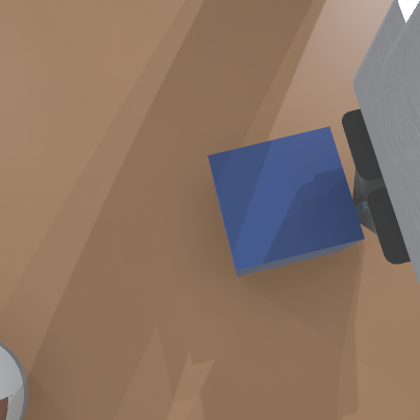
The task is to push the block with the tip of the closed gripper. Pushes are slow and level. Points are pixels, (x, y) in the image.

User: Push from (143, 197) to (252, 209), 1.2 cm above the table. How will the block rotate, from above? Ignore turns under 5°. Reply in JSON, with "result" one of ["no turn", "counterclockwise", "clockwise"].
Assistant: {"result": "no turn"}
